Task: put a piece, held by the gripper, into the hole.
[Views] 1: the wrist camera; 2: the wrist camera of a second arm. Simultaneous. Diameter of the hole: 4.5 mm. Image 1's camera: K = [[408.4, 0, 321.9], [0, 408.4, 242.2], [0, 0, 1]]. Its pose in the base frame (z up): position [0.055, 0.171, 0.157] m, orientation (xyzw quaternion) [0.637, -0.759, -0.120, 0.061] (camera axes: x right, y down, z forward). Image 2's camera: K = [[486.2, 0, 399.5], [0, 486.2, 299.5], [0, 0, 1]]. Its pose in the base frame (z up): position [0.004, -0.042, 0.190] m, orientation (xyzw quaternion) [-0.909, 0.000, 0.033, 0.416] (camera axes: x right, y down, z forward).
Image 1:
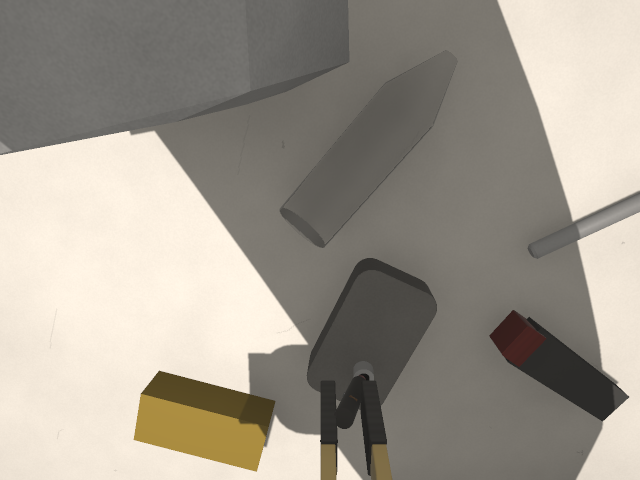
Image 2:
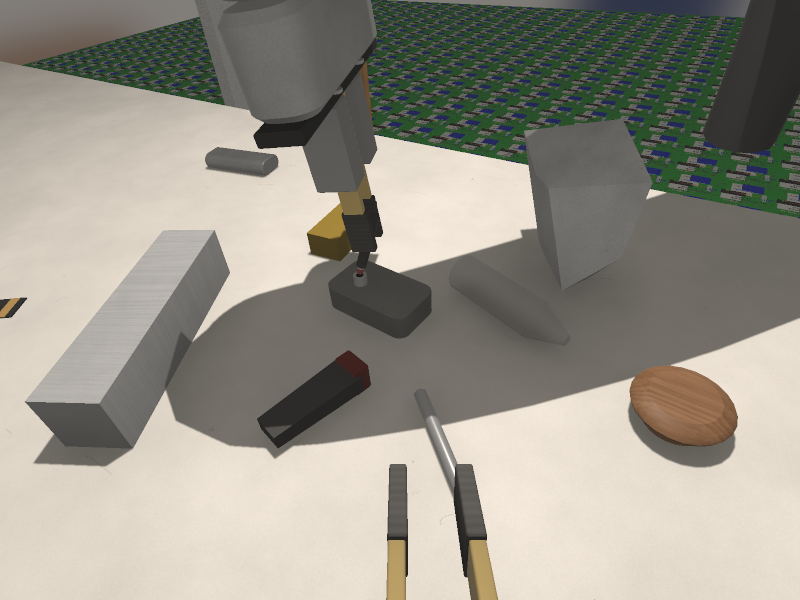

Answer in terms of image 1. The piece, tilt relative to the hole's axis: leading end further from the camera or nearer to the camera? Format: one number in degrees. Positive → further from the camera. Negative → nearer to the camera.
17
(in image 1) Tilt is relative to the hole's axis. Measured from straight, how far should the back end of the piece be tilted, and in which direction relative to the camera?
17°, away from the camera
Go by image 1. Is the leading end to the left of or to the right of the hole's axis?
Left
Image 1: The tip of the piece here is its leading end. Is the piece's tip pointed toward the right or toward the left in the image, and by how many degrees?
Toward the right, 8°
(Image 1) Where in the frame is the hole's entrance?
(363, 378)
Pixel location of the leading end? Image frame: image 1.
(360, 380)
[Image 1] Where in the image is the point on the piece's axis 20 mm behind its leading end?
(352, 398)
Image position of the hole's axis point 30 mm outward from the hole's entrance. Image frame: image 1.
(367, 433)
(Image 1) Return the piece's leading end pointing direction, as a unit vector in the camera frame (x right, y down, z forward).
[0.22, 0.03, 0.97]
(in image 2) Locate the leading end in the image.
(359, 272)
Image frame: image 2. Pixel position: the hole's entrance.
(359, 274)
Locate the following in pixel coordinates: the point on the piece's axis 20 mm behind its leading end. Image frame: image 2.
(367, 242)
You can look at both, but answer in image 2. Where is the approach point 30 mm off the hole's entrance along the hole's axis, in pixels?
(353, 231)
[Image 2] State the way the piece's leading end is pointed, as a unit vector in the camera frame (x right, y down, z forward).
[-0.25, 0.80, 0.55]
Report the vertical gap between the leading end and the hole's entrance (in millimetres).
0.8
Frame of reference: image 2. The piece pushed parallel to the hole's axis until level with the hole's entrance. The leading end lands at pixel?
(359, 273)
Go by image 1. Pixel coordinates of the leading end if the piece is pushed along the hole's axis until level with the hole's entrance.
(360, 379)
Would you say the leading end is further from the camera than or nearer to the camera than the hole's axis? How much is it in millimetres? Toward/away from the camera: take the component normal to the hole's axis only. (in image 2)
1.3 mm further
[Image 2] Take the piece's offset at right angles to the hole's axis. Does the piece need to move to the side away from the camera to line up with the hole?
No
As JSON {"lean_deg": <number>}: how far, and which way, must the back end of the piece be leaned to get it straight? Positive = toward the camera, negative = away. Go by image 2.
{"lean_deg": 3}
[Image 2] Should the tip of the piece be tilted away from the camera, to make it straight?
Yes
